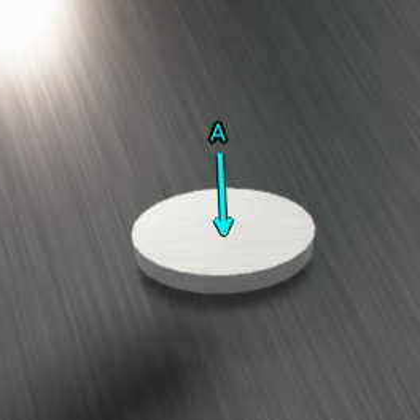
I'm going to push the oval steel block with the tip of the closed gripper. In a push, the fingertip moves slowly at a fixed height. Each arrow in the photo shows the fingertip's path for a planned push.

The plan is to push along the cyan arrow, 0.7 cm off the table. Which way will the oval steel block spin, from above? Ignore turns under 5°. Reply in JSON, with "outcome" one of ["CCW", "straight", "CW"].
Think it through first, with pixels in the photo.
The push goes from [219, 154] to [223, 233].
In the photo, it goes mostly down.
The center of mass is at [223, 240].
The push's line passes through the center of mass.
Pushing down, through the center of mass, slides it with almost no turn.
Answer: {"outcome": "straight"}
